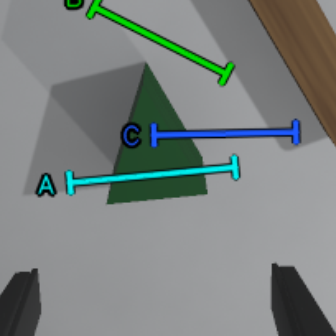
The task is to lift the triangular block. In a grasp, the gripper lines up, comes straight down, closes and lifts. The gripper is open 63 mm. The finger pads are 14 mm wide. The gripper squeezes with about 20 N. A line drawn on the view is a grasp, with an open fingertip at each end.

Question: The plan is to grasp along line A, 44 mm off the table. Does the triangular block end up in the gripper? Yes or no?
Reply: No
